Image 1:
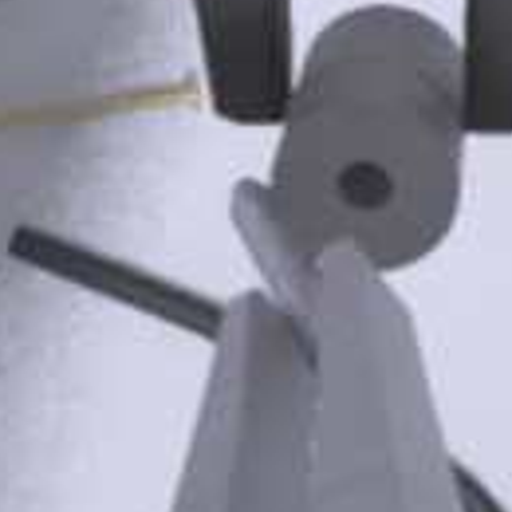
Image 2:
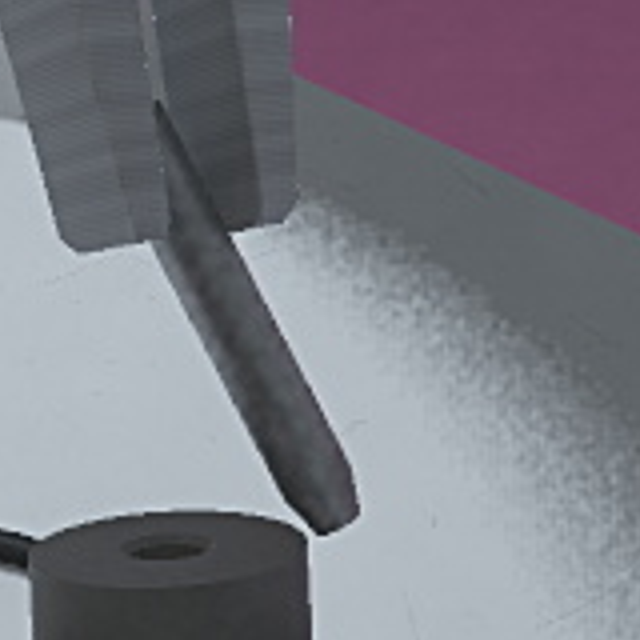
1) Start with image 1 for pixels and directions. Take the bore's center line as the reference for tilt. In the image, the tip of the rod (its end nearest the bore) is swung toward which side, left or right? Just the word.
left

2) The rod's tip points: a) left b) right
a

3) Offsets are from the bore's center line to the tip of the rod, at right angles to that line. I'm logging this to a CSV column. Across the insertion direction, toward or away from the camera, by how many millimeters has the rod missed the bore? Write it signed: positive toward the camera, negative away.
-3.0

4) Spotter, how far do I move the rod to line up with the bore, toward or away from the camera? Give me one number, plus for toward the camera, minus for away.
+3.0 mm

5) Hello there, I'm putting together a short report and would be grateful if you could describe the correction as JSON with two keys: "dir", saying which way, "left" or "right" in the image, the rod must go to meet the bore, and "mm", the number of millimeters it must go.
{"dir": "right", "mm": 10.5}
